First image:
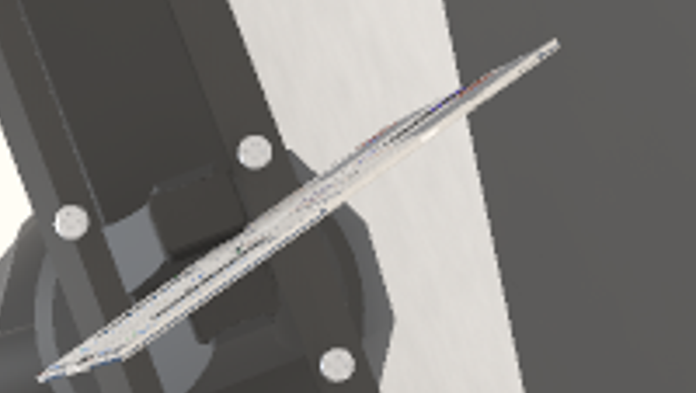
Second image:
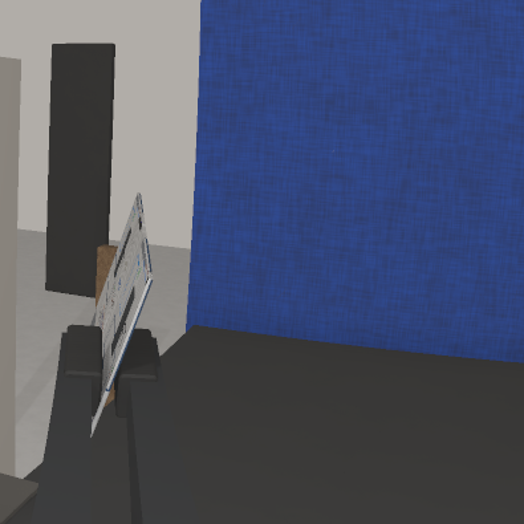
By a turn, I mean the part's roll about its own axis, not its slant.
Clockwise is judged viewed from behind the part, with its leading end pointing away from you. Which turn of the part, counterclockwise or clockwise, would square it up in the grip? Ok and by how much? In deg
15° counterclockwise
